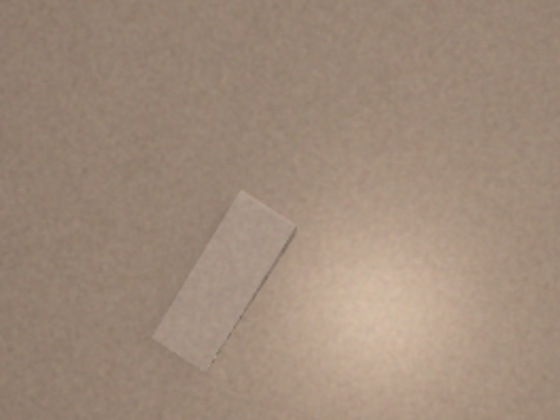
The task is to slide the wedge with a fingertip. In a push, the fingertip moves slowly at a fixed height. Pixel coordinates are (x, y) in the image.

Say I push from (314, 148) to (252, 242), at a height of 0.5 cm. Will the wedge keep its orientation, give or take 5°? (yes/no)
yes
